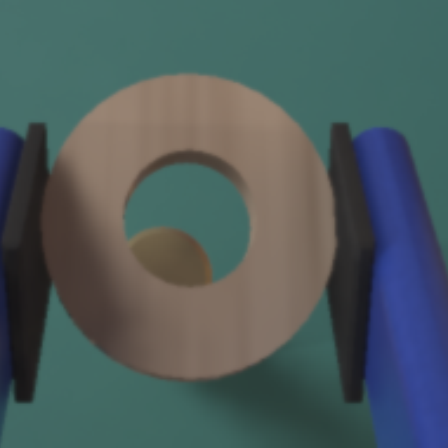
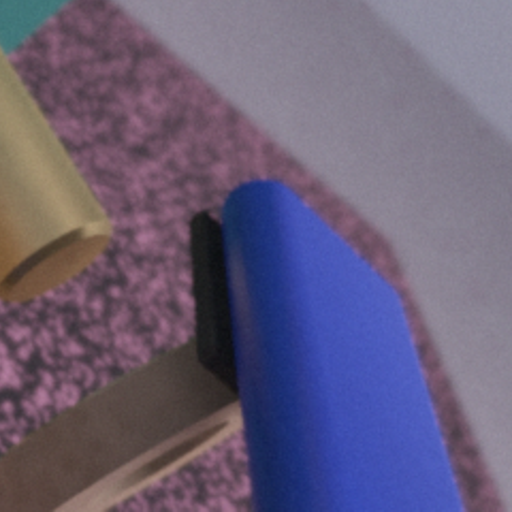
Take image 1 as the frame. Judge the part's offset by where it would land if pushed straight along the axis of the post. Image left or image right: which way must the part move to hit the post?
Image left
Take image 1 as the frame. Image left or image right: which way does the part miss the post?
Image right
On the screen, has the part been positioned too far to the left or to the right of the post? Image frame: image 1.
It has been positioned too far to the right.
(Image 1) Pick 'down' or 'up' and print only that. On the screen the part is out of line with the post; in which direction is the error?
up
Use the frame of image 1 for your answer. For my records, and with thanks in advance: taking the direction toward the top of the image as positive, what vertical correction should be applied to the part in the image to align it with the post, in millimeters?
-3 mm
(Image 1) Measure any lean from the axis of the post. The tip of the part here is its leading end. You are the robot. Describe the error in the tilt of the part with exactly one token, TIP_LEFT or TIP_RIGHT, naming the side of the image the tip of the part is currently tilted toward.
TIP_LEFT
